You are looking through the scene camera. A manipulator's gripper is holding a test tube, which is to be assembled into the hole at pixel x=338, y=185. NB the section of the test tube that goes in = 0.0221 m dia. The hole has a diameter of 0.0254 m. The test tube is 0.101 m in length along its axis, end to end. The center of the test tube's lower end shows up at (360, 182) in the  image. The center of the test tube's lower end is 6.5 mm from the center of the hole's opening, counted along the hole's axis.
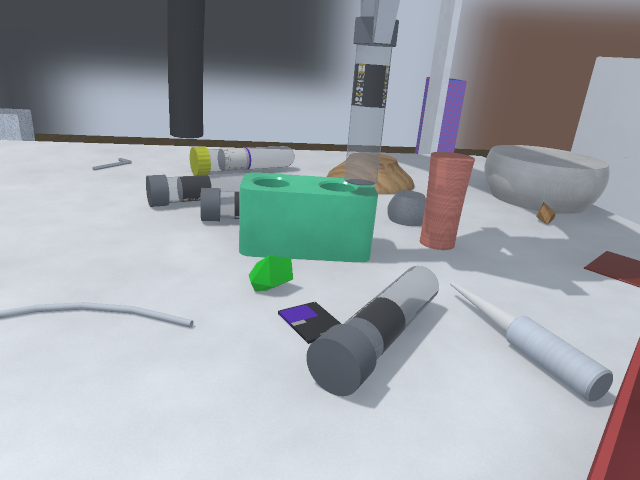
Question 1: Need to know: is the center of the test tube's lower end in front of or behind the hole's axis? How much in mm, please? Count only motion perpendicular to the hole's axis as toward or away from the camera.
Can't tell exactly from this view: probably between 14 mm in front and 2 mm in front. I'd look again from closer, or from another side.

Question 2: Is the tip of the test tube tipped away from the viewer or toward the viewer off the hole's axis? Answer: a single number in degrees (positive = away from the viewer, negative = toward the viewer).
-3

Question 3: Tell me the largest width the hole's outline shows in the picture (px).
36 px

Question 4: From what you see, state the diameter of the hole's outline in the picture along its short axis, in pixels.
10 px

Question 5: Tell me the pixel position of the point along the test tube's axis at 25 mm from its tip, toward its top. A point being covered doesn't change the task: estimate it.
(364, 145)

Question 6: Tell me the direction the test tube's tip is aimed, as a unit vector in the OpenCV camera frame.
[-0.07, 0.94, 0.33]

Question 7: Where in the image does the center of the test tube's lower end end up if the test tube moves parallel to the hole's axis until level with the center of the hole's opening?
(359, 191)
